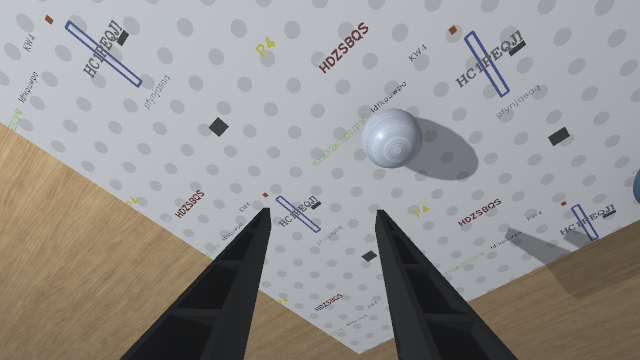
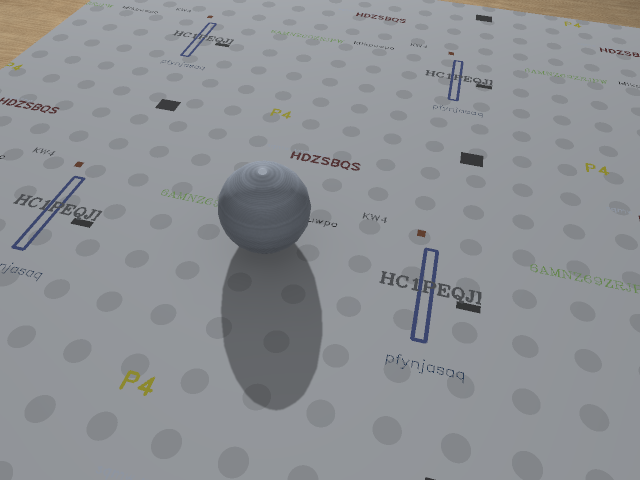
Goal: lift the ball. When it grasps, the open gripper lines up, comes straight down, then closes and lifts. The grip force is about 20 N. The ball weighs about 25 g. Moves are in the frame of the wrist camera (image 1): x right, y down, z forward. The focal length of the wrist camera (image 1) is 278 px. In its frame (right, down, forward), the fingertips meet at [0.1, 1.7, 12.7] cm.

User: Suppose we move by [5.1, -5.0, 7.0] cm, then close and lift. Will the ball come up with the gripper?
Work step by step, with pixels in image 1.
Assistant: Open fingertips: [359, 133] and [427, 133]
Their height above the table: 2.6 cm
Way in: clear.
The fingers overlap it by 1.7 cm from their tips.
Width at the pads: 4.1 cm
Once gripped, the pads press on it about 10° from head-on.
Weight: about 25 g
Center of mass: [391, 138], 0.6 cm horizontally from the middle of where it's gripped
The pads can hold that.
Answer: Yes

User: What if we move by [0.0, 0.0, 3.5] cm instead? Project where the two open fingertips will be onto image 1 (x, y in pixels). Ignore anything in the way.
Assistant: [281, 209] and [364, 210]

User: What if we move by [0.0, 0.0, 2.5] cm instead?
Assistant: [278, 211] and [366, 212]
